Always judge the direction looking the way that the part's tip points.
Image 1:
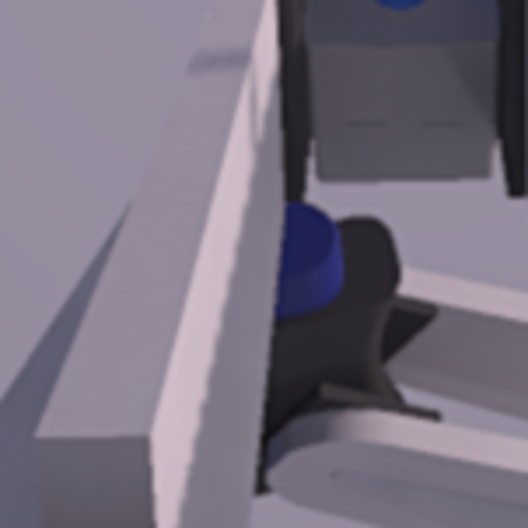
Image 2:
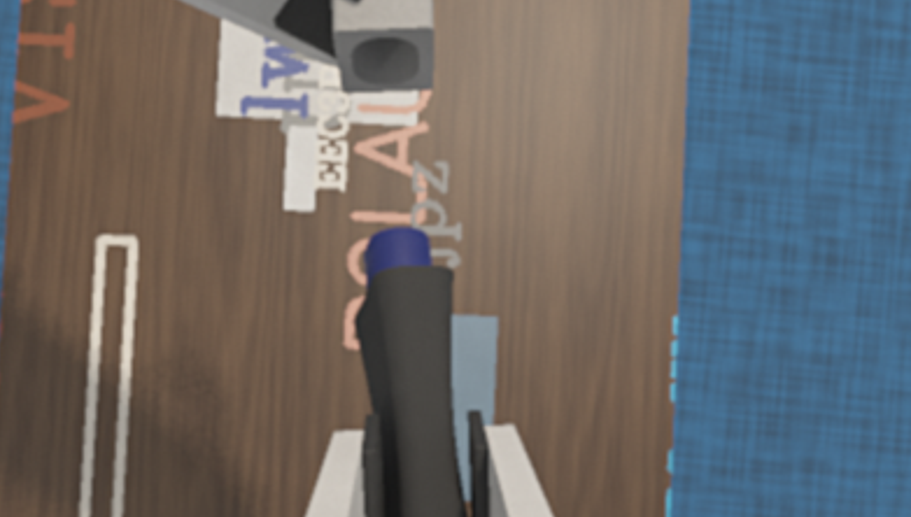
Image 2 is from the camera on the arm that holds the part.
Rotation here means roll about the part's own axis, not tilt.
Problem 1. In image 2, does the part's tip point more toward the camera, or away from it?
Away
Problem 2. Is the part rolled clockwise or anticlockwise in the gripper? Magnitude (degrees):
13° clockwise
